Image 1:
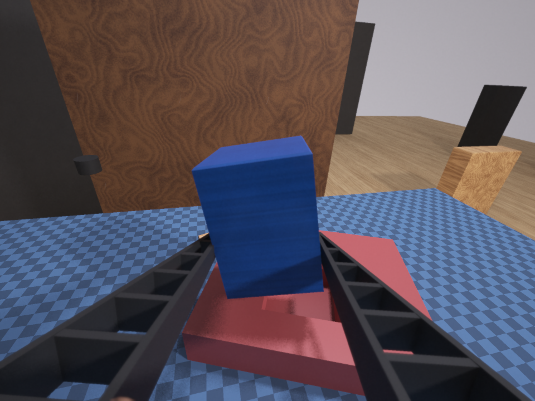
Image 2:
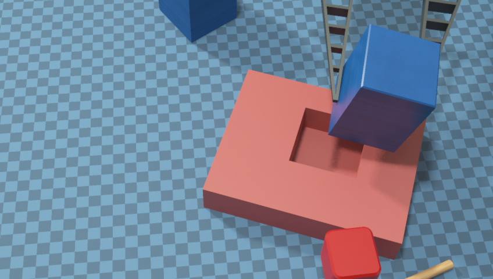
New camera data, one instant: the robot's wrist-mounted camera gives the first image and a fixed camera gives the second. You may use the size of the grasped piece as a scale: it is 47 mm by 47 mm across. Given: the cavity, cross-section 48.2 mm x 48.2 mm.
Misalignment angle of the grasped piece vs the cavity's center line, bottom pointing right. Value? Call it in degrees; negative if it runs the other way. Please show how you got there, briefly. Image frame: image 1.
Bottom at (275, 265)
50 mm back along its center line: (262, 184)
If it were straight, that would be at (281, 187)
The difference has a component of 21.3 px left
At about 2.04 px/mm, that's 21.3 / 2.04 = 10.4 mm
Its upper end leans asin(10.4 / 50) = 12° that way, so its bottom points right
Answer: +12
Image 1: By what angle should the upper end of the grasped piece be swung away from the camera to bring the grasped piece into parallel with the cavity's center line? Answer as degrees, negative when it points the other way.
-5
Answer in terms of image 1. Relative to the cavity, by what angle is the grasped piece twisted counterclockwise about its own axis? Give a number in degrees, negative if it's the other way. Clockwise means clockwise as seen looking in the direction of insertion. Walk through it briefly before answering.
Across its bottom, its midline runs from (237, 269) to (315, 262)
Matched to the cavity, that would run from (238, 266) to (315, 265)
So it's rolled about 6° counterclockwise
Answer: +6
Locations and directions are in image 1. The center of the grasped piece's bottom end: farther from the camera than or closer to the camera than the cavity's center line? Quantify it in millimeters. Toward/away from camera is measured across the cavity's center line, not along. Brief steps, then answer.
Image 1: bottom at (275, 265), cavity at (303, 283)
Image 2: bottom at (364, 114), cavity at (330, 141)
Let g be the gap along the axis, d the offset away from image 1's camera, and s the offset to the right in image 1
s ≈ -18.3 mm
In image 1 it looks 6.1 mm out along the axis: 0.68 g + 0.73 d + 0.06 s = 6.1
In image 2 it looks 23.2 mm out along the axis: 0.56 g - 0.82 d + 0.06 s = 23.2
Solving: g = 24.5 mm, d = -12.9 mm
Answer: Closer, 12.9 mm
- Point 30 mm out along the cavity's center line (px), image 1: (309, 248)
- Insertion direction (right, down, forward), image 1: [-0.04, 0.87, 0.48]
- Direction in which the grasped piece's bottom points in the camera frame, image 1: [0.15, 0.92, 0.37]
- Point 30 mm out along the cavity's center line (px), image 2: (335, 117)
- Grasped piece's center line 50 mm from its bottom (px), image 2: (391, 78)
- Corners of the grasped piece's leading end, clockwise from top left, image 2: (337, 78), (398, 95), (392, 151), (328, 134)
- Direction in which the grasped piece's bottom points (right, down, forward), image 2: [-0.19, 0.42, 0.89]
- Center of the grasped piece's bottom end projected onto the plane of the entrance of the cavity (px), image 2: (359, 134)
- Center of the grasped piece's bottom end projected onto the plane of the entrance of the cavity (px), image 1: (273, 294)
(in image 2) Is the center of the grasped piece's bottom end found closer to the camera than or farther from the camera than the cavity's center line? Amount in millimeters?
Farther, 12.2 mm
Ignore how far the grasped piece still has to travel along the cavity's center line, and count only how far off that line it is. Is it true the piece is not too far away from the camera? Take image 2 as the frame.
No
